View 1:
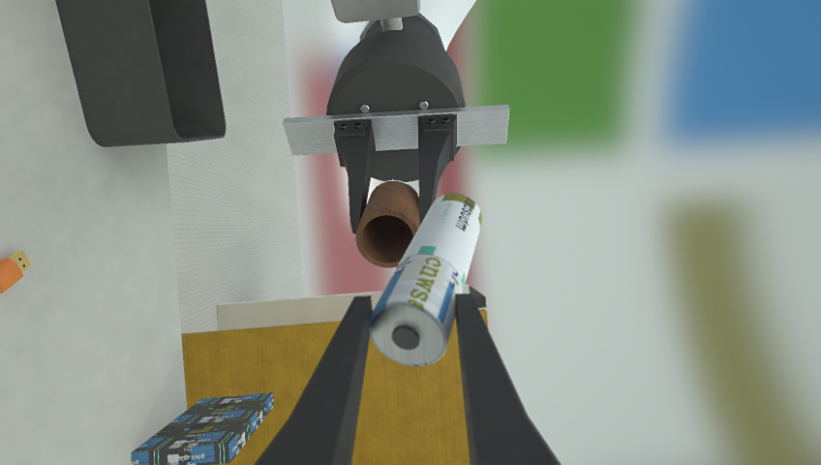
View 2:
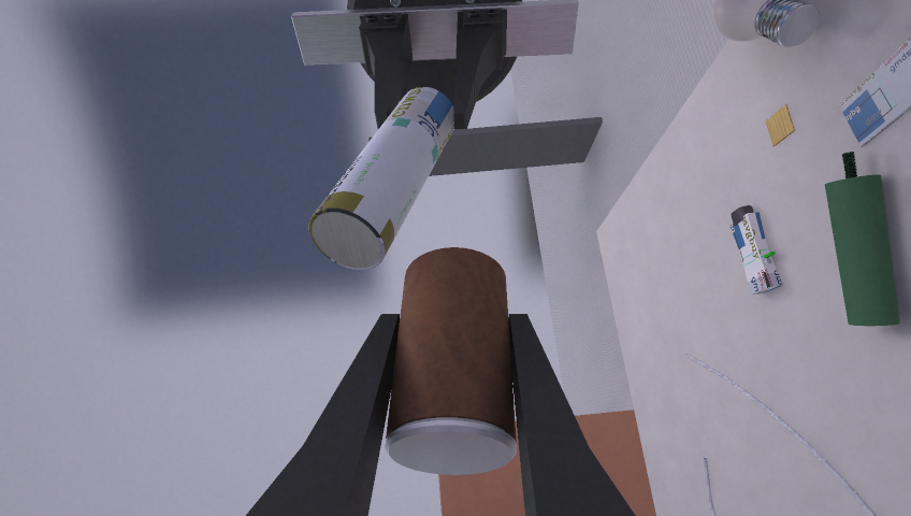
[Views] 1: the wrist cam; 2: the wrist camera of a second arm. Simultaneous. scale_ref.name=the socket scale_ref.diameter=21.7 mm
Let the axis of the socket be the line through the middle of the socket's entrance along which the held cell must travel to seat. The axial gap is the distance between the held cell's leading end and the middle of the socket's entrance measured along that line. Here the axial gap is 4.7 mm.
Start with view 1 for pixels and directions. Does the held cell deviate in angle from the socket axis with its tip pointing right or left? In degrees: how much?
right, 13 deg

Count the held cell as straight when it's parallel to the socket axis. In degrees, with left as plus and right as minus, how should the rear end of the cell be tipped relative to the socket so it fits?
-13°

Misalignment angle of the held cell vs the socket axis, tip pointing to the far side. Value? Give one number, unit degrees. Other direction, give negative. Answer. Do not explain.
-6

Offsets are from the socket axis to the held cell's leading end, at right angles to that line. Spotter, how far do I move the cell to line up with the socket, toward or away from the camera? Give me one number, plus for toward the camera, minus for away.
-12 mm

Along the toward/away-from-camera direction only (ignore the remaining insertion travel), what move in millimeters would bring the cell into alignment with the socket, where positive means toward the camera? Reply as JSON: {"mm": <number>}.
{"mm": -12}
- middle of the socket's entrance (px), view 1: (387, 239)
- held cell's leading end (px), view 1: (455, 217)
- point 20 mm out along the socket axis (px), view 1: (383, 261)
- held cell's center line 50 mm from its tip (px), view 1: (425, 290)
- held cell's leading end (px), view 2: (346, 241)
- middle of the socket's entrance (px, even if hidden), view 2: (455, 280)
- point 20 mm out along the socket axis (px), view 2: (456, 226)
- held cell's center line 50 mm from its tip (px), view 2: (410, 143)
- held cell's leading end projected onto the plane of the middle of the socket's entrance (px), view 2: (342, 255)
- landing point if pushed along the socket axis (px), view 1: (454, 213)
